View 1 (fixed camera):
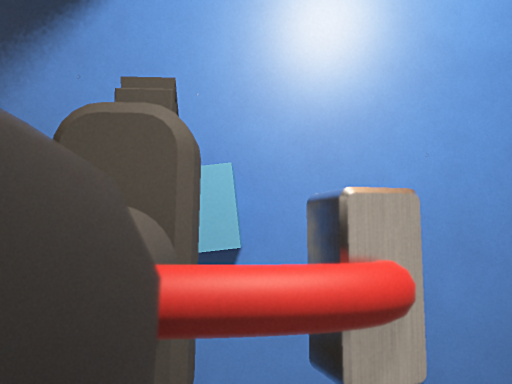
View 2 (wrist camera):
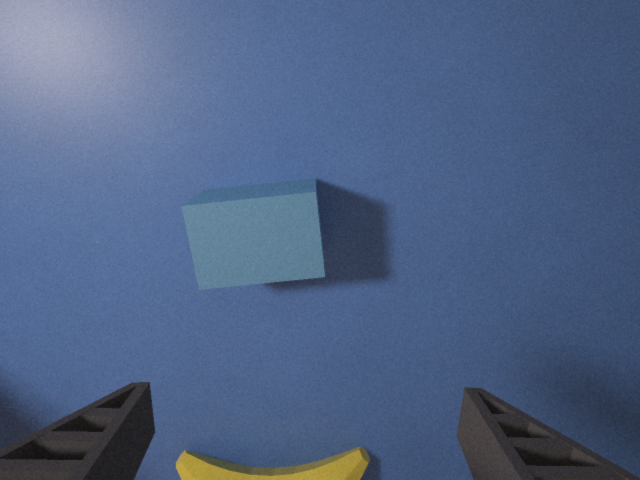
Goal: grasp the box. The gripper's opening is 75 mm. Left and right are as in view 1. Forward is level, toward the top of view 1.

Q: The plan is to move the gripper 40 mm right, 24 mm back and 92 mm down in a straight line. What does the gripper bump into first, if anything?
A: Nothing
